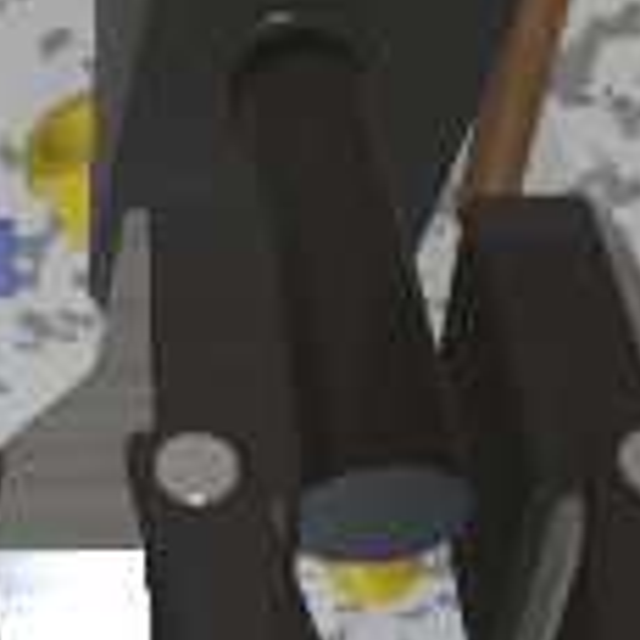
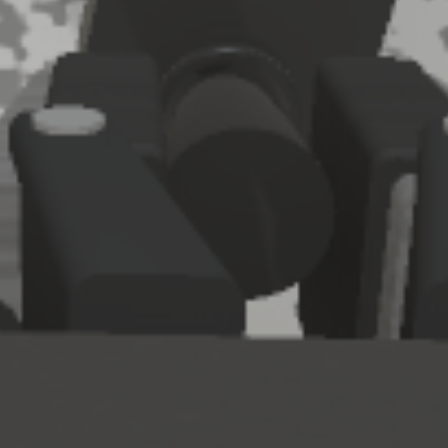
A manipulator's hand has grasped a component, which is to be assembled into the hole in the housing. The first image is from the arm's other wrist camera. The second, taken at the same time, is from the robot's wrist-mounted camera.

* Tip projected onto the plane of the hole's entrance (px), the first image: (302, 93)
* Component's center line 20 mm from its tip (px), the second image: (232, 162)
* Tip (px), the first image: (303, 100)
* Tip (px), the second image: (224, 125)
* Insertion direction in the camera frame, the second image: [0.03, -0.37, 0.93]
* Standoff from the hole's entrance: 1.0 mm
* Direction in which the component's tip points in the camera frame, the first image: [-0.05, -0.77, 0.64]
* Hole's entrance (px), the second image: (226, 121)
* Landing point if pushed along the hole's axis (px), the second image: (224, 122)
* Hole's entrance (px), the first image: (299, 94)
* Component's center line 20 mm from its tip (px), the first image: (337, 286)
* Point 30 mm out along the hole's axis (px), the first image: (336, 343)
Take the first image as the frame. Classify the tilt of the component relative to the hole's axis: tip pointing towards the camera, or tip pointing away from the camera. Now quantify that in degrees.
9.5° towards
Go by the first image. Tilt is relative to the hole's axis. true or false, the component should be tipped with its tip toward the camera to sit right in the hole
false
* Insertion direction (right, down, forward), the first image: [0.00, -0.66, 0.75]
